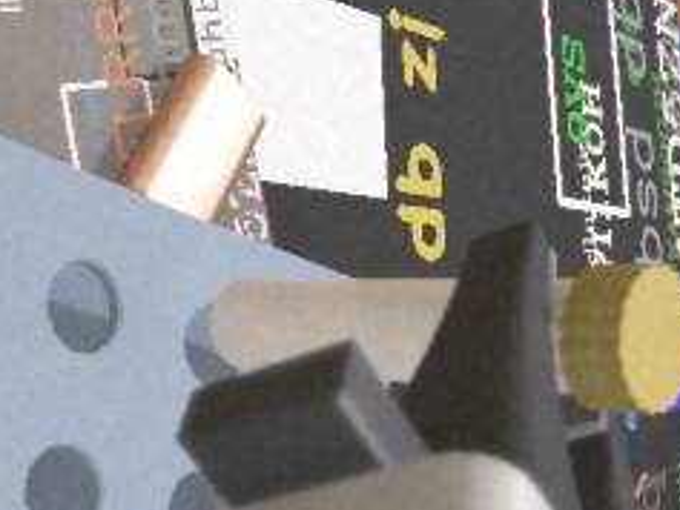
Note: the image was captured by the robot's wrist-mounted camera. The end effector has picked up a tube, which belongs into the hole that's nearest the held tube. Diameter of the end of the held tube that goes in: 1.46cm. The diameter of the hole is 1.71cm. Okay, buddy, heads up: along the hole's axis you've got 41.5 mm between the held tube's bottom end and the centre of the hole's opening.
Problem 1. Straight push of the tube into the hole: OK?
Not yet. Swing the tube's rear end 5° up in the image and 6° away from the camera, pivoting on its tip. Shift the tube 5.6 mm up in the image. Then push it straight in.

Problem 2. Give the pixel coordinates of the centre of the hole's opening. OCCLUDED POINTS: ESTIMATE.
(86, 307)

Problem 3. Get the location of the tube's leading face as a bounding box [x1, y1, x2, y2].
[210, 283, 271, 363]

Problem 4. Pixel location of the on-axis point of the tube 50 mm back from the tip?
(483, 333)

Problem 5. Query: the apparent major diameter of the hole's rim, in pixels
92 px

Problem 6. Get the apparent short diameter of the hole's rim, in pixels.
70 px

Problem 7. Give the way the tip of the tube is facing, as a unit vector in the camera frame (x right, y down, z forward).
[-0.83, 0.03, 0.56]

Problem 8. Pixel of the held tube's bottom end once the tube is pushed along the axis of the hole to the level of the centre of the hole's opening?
(87, 337)
